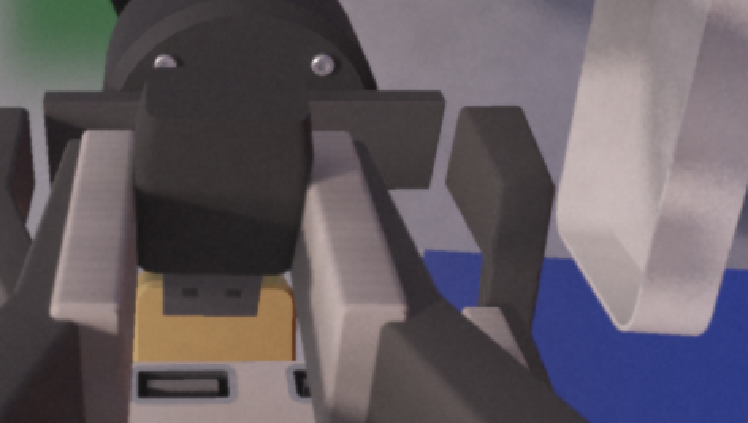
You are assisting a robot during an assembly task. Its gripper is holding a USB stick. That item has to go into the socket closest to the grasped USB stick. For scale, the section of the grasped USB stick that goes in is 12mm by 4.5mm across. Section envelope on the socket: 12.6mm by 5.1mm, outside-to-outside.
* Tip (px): (209, 302)
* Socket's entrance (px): (183, 384)
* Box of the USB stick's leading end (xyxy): [162, 286, 257, 318]
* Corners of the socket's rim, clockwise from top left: (137, 370), (227, 370), (230, 398), (136, 398)
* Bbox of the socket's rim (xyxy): [136, 370, 230, 398]
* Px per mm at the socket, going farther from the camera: 5.5
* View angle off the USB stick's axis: 32°
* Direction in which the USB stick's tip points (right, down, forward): [-0.02, 0.66, 0.75]
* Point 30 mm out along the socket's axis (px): (185, 205)
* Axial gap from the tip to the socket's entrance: 15 mm
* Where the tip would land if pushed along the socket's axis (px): (206, 385)
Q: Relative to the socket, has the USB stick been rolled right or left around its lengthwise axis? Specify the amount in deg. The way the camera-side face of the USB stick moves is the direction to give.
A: Left, 1°
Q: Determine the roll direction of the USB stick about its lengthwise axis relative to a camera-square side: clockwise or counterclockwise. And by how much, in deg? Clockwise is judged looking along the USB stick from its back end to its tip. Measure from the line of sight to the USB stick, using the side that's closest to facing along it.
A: Counterclockwise, 5°
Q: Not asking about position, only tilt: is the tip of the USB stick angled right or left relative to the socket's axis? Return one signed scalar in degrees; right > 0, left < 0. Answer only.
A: -1
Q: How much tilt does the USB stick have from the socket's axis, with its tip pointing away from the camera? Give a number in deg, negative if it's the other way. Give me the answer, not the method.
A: 16
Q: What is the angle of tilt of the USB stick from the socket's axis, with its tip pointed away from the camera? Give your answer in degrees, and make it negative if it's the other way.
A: 16
